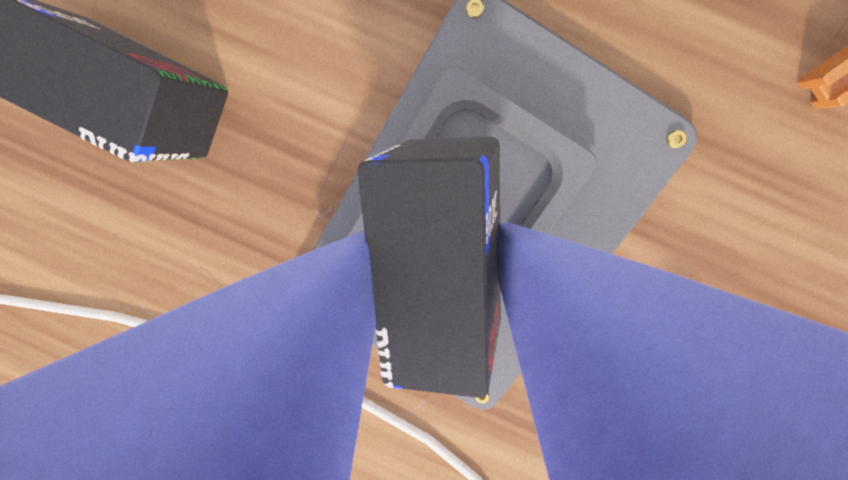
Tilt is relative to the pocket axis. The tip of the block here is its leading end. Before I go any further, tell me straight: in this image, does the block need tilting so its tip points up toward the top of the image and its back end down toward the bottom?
No
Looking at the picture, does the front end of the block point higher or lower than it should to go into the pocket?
higher
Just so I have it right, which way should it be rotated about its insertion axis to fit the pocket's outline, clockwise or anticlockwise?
Clockwise
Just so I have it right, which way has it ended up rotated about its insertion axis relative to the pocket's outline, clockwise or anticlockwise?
Anticlockwise
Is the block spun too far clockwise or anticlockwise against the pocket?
anticlockwise
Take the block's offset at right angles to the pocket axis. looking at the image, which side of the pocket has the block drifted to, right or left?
right
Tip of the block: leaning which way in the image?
Right
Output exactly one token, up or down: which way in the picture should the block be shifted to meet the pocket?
up
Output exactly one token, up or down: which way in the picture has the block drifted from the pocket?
down
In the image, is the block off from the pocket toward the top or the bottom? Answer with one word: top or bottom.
bottom
